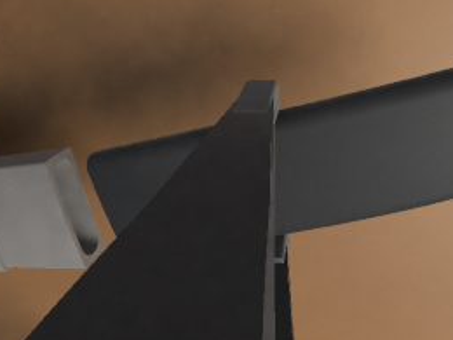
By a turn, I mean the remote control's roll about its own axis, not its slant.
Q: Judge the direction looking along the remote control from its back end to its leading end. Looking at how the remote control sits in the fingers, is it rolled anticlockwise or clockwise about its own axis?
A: clockwise
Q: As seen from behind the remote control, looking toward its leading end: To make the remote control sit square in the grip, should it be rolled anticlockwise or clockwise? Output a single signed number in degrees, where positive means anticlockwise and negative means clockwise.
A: +10
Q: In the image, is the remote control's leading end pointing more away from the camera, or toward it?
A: away
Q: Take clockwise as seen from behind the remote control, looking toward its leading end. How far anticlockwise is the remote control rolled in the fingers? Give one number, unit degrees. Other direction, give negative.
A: -10
